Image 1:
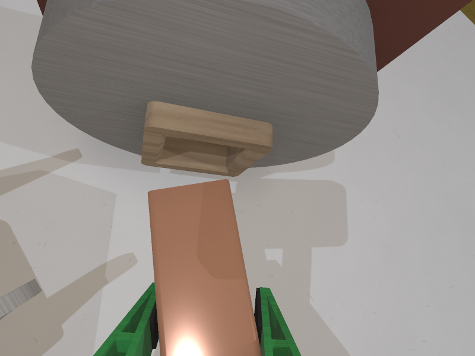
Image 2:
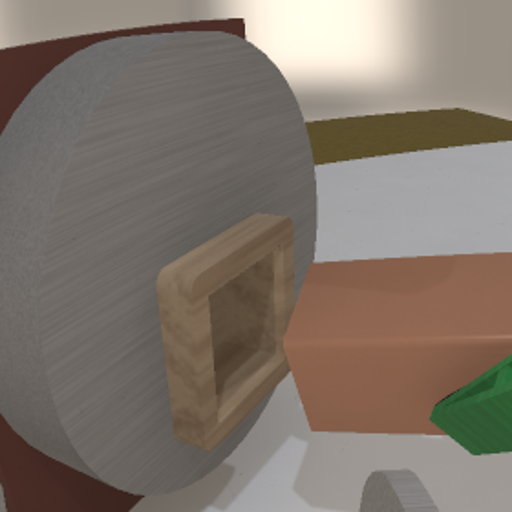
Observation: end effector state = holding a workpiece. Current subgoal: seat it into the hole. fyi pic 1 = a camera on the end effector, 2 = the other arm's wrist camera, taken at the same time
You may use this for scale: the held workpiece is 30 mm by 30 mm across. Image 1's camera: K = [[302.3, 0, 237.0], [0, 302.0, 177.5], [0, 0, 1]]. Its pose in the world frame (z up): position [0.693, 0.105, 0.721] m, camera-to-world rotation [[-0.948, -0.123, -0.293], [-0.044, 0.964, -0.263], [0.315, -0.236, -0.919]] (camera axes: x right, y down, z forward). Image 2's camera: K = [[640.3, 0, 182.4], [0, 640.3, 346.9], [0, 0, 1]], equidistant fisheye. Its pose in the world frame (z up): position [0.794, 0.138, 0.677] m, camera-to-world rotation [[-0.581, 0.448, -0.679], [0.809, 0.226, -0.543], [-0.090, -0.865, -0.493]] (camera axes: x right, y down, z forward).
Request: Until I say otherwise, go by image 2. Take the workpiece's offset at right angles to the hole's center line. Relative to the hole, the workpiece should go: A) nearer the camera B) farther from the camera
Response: B
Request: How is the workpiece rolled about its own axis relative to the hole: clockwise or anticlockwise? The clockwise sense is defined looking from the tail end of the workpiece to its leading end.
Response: anticlockwise
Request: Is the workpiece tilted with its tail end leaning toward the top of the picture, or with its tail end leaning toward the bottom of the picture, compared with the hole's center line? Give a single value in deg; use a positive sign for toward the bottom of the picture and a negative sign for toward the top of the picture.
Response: -14
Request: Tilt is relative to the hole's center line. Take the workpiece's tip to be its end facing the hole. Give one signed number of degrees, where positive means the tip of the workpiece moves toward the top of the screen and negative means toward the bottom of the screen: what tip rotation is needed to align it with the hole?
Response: 14
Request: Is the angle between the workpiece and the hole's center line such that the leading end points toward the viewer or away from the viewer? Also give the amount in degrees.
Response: toward, 3°
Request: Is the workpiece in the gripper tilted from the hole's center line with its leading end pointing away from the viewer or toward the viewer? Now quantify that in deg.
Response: toward, 3°
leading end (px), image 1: x=192, y=197
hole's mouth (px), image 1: x=200, y=157
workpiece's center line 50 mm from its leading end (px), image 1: x=210, y=332
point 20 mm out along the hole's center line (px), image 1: x=196, y=202
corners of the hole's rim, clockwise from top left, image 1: x=166, y=137, x=248, y=150, x=225, y=171, x=159, y=162
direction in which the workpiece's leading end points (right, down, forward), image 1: [-0.18, -0.91, 0.36]
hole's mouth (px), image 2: x=252, y=331
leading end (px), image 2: x=312, y=346
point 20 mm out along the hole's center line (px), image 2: x=323, y=348
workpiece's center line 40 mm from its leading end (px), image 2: x=480, y=344
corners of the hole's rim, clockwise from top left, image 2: x=213, y=299, x=279, y=252, x=282, y=355, x=222, y=413
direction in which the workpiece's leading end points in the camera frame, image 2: [-0.87, 0.01, 0.49]
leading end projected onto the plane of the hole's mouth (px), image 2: x=247, y=330
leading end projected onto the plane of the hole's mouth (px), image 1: x=195, y=155
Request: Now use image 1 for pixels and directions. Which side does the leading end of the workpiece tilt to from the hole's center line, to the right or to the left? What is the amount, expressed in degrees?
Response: left, 12°
